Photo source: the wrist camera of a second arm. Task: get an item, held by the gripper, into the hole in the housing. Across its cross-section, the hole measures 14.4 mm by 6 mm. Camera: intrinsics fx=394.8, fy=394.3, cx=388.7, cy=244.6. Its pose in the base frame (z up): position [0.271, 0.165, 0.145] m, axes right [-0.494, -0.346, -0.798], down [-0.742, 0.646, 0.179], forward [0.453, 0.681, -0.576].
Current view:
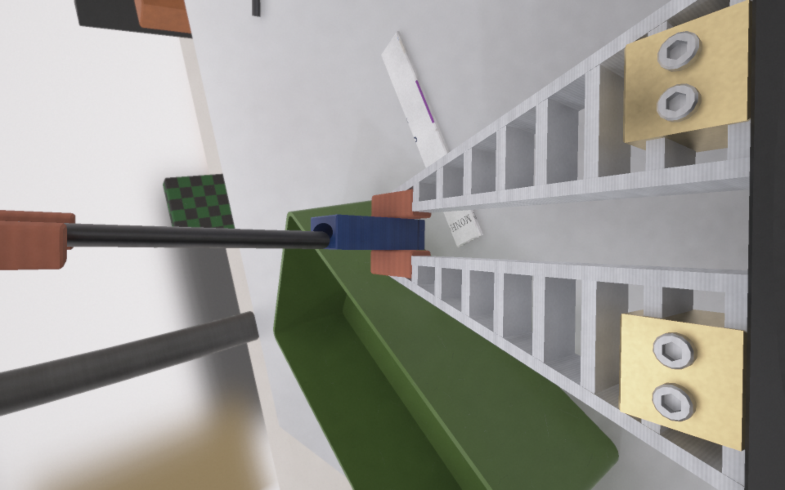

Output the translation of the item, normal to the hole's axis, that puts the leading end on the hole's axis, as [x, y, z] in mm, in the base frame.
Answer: [2.0, -1.3, -0.5]
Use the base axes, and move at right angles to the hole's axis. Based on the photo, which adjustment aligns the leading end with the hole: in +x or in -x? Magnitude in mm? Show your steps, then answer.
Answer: Move down in the image ≈ -2.4 mm, along [-0.72, 0.67, 0.19]
Move away from the camera ≈ 0.4 mm, along [0.68, 0.74, -0.02]
x: -2.4 × -0.72 + 0.4 × 0.68 = 2.0 mm
Answer: 2.0 mm +x
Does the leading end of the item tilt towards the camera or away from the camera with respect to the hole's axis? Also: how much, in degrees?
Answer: 3 degrees towards
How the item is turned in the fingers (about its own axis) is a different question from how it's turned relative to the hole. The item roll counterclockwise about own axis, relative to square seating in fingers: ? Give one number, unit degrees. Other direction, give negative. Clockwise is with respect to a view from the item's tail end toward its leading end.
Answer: 7
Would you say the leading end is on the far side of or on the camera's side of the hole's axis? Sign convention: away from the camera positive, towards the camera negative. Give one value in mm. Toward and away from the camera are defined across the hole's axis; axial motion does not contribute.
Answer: -0.4
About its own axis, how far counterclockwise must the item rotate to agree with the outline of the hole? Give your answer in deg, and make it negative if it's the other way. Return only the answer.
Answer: 1
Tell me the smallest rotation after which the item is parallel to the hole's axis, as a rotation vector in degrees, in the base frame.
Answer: [2, -2, -1]
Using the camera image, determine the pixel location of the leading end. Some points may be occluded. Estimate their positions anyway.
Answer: [321, 240]
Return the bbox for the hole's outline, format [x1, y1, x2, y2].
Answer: [313, 222, 332, 241]
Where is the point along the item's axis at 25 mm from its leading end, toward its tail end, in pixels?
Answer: [235, 238]
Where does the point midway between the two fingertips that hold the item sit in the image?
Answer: [69, 237]
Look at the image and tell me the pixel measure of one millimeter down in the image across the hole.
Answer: 3.2
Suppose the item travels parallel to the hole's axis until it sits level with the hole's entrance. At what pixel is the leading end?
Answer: [322, 240]
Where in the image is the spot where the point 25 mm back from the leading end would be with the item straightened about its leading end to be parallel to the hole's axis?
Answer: [237, 238]
